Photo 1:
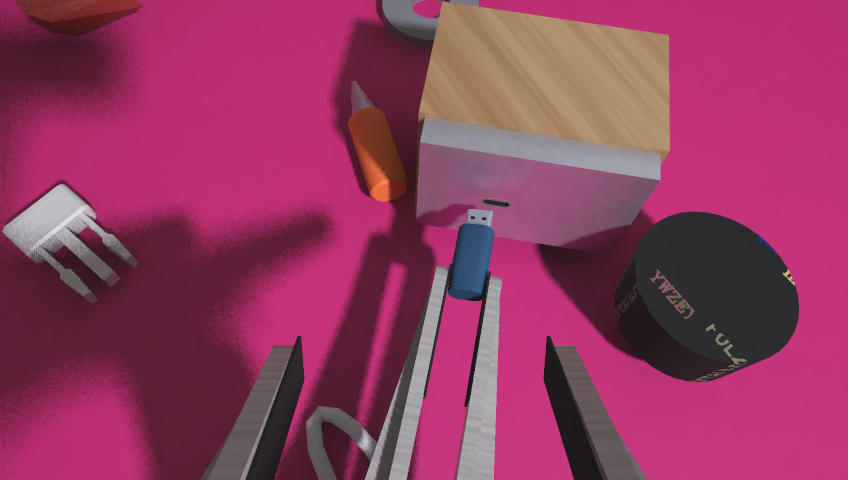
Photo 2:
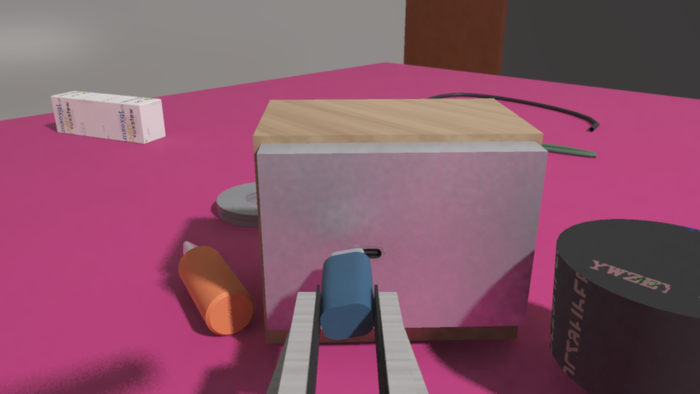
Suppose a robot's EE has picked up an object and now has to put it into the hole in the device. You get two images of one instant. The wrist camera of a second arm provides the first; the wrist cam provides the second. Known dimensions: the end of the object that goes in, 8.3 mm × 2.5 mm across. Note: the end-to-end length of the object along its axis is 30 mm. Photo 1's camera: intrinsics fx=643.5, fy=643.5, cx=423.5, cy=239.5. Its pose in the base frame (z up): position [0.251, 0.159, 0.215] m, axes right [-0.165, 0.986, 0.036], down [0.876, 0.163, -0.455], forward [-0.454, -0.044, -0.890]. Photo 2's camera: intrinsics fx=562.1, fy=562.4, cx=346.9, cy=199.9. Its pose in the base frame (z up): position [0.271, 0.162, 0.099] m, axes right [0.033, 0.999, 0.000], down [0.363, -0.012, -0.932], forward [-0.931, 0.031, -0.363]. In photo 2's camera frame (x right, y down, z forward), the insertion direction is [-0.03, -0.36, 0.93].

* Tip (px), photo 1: [480, 211]
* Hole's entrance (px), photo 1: [496, 203]
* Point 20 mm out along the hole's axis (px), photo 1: [488, 257]
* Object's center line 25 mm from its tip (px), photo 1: [467, 281]
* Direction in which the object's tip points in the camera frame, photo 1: [0.20, -0.87, 0.45]
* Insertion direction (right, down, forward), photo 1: [0.16, -0.88, 0.45]
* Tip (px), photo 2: [347, 254]
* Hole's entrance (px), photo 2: [365, 253]
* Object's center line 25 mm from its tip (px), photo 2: [347, 309]
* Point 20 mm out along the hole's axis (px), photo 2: [370, 293]
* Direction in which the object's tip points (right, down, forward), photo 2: [0.00, -0.36, 0.93]
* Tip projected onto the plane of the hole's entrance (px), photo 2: [346, 244]
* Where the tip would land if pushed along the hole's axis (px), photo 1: [482, 196]
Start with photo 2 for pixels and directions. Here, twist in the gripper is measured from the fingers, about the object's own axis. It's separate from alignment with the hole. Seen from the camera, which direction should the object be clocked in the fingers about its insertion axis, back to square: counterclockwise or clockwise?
clockwise
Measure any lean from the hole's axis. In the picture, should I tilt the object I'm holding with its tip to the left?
Yes
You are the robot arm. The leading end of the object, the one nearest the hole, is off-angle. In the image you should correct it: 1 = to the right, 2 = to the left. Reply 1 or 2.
2
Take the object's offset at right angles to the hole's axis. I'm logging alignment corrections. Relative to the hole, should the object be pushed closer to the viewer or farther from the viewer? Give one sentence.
It should be pushed farther from the viewer.
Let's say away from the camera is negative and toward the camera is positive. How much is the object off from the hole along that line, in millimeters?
+3.3 mm
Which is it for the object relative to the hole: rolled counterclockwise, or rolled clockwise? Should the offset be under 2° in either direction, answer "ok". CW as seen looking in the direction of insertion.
Counterclockwise
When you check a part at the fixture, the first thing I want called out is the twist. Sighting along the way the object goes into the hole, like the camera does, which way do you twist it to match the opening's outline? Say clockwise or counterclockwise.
clockwise
